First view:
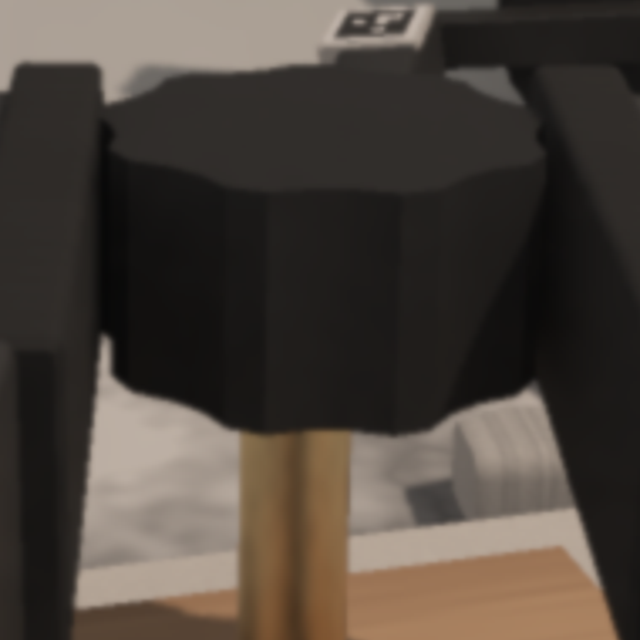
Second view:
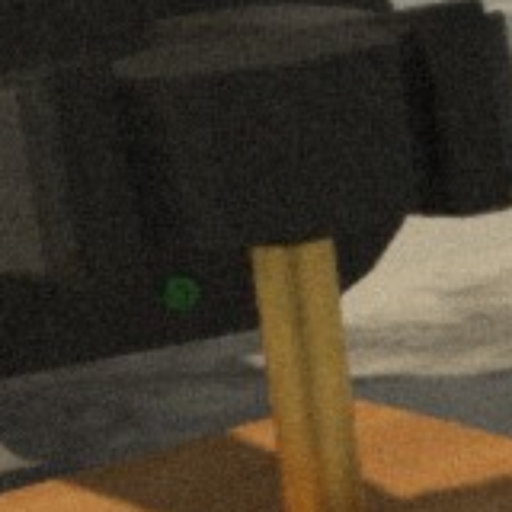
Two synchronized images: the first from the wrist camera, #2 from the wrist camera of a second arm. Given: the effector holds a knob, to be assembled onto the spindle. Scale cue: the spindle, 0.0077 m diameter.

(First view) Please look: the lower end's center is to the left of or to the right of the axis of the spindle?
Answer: right

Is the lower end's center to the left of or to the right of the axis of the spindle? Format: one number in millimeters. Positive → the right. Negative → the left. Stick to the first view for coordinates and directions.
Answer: 1.4
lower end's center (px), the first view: (317, 343)
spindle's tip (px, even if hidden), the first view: (296, 371)
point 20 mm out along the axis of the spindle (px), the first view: (302, 87)
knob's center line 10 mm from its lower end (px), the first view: (321, 201)
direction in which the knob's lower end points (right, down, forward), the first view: [-0.01, 0.97, 0.22]
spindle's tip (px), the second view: (291, 239)
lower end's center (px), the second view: (271, 214)
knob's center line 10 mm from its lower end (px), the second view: (257, 108)
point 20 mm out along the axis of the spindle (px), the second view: (263, 26)
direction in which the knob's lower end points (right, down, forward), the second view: [0.13, 0.98, 0.13]
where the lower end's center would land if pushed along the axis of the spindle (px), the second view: (274, 240)
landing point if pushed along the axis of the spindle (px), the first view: (316, 377)
